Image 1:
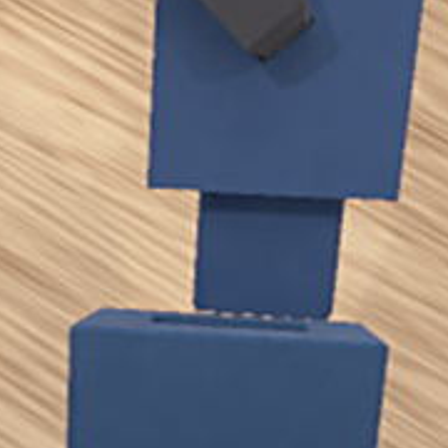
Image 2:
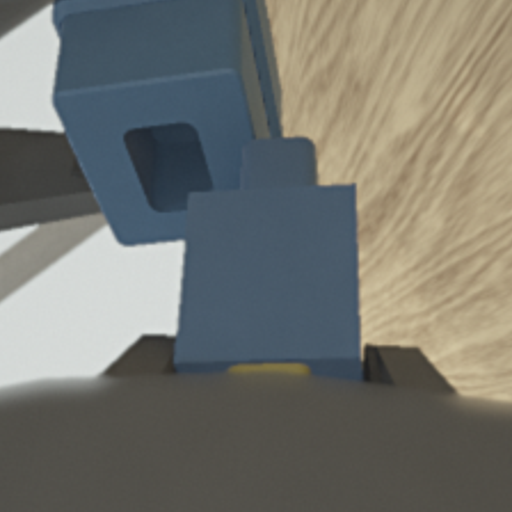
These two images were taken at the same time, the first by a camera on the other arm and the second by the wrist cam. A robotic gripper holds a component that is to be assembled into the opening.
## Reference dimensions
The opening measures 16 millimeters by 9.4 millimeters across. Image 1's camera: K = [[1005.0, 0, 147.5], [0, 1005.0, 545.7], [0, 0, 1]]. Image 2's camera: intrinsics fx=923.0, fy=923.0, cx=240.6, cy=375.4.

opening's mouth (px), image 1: (228, 323)
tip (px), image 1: (262, 311)
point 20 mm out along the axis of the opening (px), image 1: (244, 111)
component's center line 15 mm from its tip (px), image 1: (273, 172)
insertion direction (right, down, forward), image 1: [-0.05, 0.95, 0.30]
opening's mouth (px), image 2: (172, 170)
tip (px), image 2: (283, 178)
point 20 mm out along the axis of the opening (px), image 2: (165, 297)
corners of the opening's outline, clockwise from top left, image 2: (119, 130), (194, 120), (219, 206), (152, 214)
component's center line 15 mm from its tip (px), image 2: (281, 272)
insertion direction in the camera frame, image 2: [0.00, -0.87, 0.50]
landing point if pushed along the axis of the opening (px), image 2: (283, 176)
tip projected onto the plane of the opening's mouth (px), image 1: (261, 314)
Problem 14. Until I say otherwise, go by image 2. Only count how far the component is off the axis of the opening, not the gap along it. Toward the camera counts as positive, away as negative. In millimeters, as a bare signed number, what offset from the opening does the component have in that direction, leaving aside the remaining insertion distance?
-1
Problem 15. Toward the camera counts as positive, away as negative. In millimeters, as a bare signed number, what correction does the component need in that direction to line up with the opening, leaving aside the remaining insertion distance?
1
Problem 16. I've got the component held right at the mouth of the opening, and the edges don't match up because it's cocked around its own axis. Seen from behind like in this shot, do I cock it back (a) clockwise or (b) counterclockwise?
b
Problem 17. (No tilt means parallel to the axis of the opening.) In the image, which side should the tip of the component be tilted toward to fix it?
Left
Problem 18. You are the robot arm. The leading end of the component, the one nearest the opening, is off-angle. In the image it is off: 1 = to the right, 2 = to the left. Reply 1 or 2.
1
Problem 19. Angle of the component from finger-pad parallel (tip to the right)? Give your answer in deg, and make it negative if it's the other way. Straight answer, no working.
-1
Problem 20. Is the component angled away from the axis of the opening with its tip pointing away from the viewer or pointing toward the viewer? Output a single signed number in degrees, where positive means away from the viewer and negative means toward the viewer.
0
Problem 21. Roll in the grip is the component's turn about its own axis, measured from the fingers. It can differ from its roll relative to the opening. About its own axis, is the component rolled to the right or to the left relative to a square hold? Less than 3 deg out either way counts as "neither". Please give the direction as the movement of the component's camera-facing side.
left
